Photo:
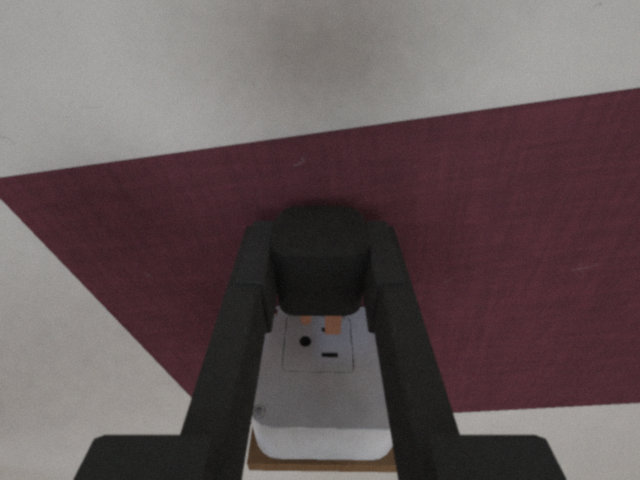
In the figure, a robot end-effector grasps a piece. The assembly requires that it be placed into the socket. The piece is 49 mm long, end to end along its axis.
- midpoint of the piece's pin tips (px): [320, 320]
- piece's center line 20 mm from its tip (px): [320, 287]

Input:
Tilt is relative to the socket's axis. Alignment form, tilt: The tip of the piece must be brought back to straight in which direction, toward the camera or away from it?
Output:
The tip must be brought back 3° away from the camera.

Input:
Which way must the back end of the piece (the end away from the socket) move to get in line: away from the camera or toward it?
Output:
Toward it
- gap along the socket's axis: 1.58 cm

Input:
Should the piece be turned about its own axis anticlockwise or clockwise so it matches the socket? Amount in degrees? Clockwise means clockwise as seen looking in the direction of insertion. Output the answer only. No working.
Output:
0 degrees
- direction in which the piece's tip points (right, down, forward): [0.00, 0.79, 0.61]
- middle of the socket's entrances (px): [318, 341]

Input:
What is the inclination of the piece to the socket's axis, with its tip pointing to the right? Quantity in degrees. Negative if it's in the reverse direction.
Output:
3
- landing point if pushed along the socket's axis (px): [318, 341]
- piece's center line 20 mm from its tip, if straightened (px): [322, 290]
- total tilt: 4 degrees
